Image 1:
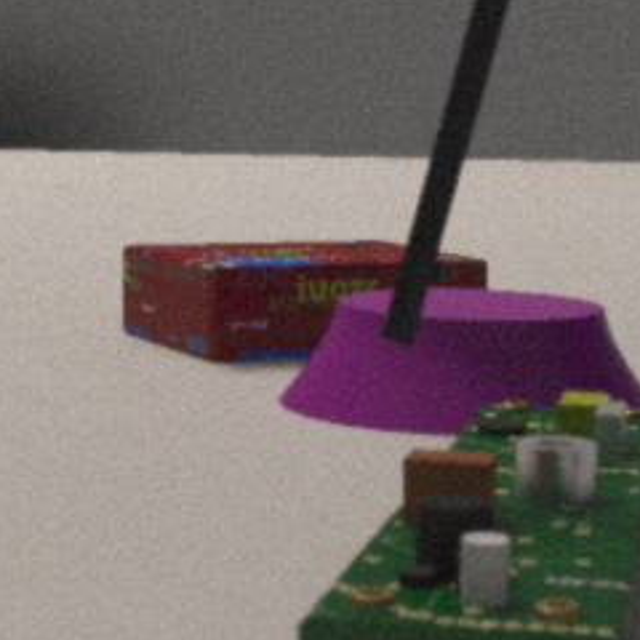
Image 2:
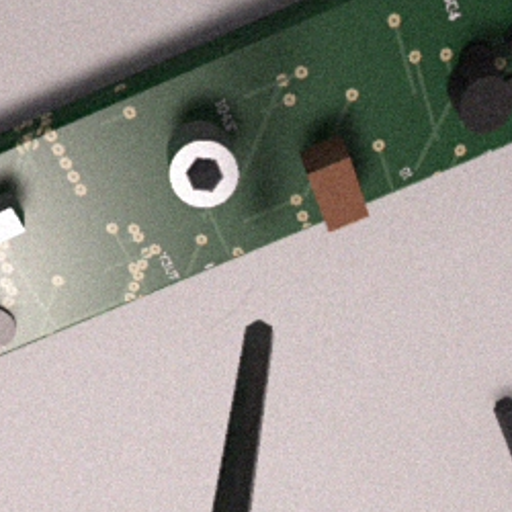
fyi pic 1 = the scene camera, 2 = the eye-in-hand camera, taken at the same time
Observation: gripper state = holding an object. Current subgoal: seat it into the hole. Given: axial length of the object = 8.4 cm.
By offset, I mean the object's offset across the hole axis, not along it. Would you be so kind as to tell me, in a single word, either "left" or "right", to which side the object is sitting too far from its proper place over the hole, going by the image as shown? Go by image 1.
left

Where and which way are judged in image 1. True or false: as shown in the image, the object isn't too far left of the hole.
False

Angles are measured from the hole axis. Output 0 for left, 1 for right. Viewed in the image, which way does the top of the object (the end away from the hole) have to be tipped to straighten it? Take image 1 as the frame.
0

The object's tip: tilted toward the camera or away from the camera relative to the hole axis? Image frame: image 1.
toward

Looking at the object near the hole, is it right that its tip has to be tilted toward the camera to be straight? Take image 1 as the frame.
No

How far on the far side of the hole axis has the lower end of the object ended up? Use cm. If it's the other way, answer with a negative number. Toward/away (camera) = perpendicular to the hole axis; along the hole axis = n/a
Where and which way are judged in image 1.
0.4

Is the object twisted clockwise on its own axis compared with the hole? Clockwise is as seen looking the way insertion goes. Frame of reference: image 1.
yes
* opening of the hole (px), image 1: (556, 442)
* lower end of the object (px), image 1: (395, 342)
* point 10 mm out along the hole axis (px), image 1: (560, 353)
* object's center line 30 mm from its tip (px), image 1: (469, 81)
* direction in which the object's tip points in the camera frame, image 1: [-0.28, 0.96, 0.10]
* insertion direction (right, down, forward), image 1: [-0.03, 0.98, 0.19]
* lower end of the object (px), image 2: (259, 333)
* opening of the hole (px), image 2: (204, 174)
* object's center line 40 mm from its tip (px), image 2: (236, 478)
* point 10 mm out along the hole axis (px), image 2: (212, 211)
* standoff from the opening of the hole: 1.0 cm
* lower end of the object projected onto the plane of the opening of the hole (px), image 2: (250, 293)
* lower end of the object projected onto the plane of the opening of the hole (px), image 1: (393, 431)

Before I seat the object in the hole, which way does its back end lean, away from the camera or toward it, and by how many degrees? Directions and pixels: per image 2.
Toward the camera, by 12 degrees.

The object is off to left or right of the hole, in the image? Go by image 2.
Right
